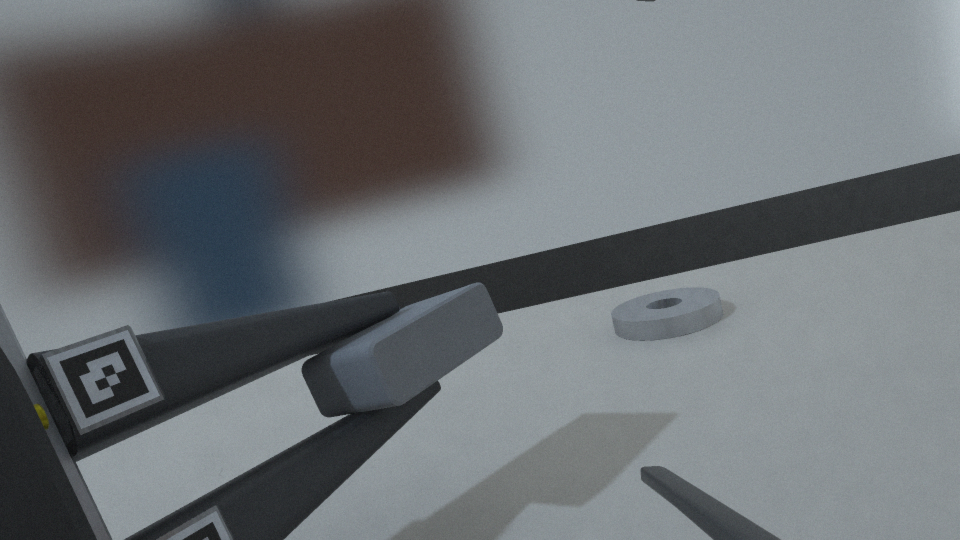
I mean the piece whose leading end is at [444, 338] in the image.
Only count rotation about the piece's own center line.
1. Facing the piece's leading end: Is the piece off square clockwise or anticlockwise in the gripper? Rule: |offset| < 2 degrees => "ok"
anticlockwise

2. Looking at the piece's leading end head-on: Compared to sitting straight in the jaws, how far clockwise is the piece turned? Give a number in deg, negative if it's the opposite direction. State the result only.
-4

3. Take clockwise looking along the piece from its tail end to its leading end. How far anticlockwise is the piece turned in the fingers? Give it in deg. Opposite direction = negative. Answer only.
-4

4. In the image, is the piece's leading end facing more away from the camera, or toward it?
toward

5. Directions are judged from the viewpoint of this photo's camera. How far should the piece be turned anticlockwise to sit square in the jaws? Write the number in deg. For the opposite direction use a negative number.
-4
